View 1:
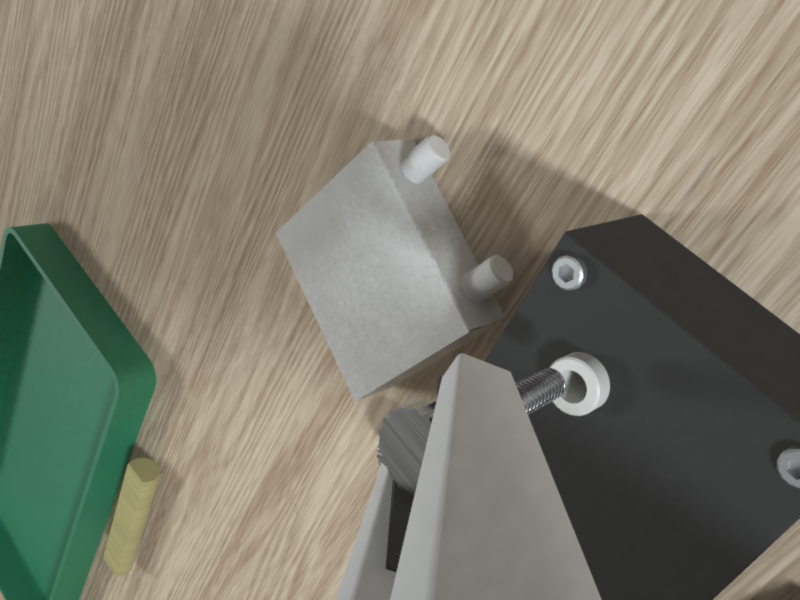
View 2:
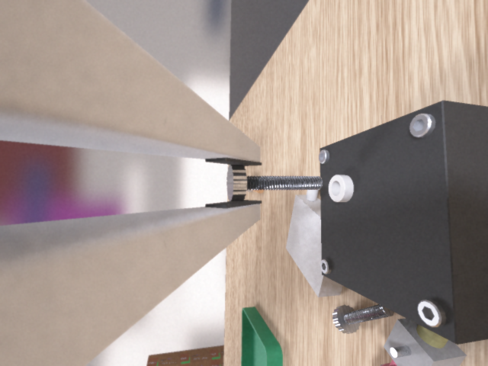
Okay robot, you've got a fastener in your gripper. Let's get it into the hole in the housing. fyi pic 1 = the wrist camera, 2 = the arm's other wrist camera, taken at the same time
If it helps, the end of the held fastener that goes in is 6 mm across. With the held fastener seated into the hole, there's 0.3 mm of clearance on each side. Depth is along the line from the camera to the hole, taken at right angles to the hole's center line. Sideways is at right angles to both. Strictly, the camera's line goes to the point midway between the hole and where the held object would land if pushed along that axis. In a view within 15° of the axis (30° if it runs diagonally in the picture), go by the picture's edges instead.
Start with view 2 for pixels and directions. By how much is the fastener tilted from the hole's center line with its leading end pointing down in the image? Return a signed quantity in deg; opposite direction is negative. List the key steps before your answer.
Leading end at (319, 183)
30 mm back along its center line: (251, 183)
If it were straight, that would be at (251, 180)
The difference has a component of 2.1 px down in the image
At about 2.52 px/mm, that's 2.1 / 2.52 = 0.8 mm
Its back end leans asin(0.8 / 30) = 2° that way, so its leading end points up in the image
=> -2
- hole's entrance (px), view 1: (571, 386)
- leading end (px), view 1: (552, 382)
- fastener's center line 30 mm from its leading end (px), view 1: (450, 435)
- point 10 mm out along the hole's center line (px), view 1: (543, 401)
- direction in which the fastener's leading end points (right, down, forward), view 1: [0.67, -0.20, 0.72]
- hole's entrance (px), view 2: (335, 188)
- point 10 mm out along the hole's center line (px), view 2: (314, 187)
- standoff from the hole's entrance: 7.0 mm
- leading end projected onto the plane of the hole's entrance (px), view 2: (333, 183)
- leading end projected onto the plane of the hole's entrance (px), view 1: (571, 373)
